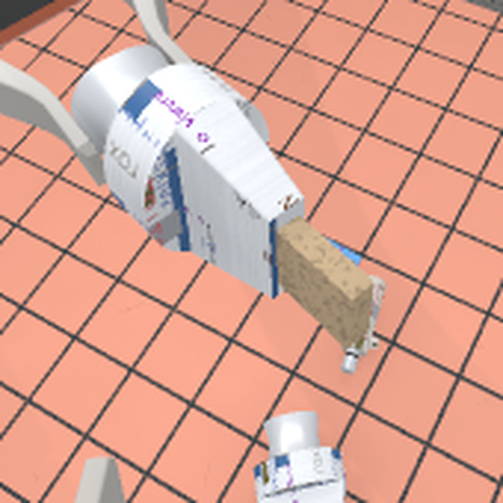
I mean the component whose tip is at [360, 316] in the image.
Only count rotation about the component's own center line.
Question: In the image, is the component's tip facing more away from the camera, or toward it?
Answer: Toward
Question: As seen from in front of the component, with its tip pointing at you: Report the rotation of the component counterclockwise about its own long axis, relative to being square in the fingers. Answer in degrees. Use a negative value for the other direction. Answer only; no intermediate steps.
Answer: -11
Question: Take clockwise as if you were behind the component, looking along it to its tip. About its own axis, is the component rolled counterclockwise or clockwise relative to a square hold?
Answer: Counterclockwise
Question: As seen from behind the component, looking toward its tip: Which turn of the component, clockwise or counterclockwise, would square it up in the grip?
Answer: Clockwise
